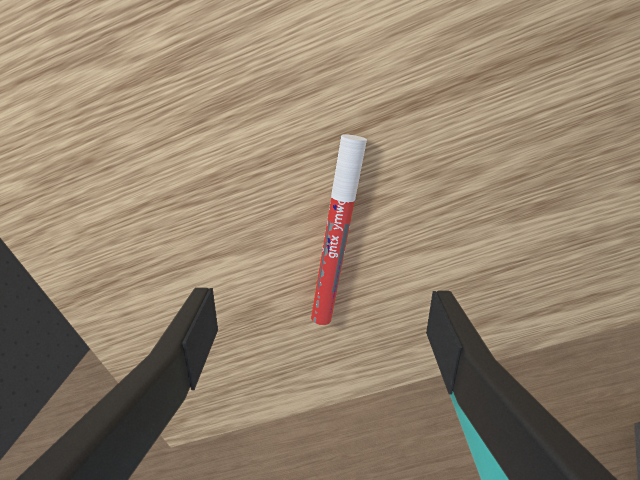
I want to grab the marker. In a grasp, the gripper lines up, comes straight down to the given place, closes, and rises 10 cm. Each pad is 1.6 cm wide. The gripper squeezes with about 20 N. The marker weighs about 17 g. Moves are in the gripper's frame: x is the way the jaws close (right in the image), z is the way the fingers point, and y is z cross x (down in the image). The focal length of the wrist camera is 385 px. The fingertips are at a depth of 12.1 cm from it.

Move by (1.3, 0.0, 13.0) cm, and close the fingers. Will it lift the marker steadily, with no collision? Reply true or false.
false

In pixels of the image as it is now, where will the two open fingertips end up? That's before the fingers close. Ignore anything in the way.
(290, 185) and (398, 186)
